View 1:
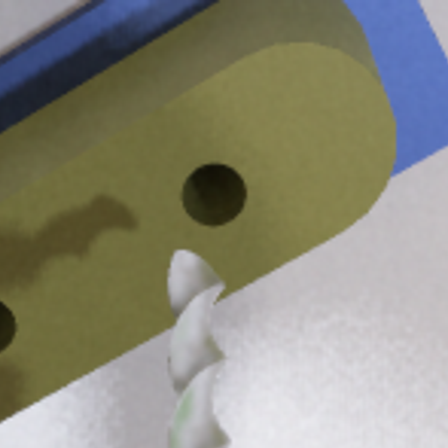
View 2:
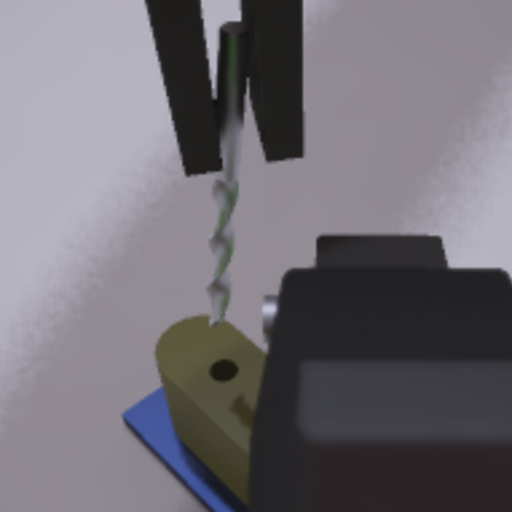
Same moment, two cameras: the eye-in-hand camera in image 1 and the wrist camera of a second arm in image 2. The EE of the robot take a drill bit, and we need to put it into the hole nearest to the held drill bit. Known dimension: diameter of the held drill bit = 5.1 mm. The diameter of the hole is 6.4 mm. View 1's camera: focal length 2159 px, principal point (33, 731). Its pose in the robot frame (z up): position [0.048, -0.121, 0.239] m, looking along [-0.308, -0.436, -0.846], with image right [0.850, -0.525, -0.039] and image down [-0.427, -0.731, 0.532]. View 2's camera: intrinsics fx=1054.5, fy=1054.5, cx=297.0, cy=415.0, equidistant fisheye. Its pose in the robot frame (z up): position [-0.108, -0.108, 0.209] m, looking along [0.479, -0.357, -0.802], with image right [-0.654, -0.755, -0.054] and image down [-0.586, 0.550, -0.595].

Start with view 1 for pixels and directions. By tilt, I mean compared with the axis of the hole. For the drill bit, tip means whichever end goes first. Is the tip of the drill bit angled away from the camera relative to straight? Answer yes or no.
no
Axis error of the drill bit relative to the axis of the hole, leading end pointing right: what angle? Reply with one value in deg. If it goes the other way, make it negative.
+1
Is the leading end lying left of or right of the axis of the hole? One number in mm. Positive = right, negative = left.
-2.3
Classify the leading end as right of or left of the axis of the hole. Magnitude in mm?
left, 2.3 mm
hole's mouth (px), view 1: (214, 195)
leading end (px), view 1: (195, 268)
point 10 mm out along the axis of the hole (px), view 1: (217, 229)
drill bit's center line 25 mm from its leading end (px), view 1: (199, 417)
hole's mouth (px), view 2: (223, 370)
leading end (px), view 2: (217, 318)
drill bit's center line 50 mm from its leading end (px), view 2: (228, 122)
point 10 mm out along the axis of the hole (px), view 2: (218, 341)
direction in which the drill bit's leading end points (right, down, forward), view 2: [-0.09, 0.61, 0.79]
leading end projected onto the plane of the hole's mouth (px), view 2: (227, 377)
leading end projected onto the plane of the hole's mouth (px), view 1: (191, 199)
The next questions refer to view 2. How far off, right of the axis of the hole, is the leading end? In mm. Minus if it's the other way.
+0.5
